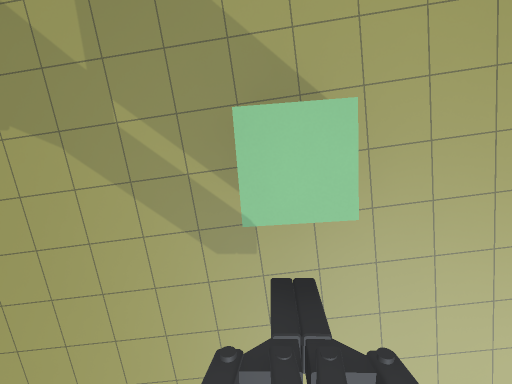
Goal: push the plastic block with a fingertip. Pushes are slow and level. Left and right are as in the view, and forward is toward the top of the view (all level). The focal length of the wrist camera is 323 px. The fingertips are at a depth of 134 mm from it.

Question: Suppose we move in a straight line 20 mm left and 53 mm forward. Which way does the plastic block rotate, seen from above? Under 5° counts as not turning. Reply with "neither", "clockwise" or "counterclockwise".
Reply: clockwise
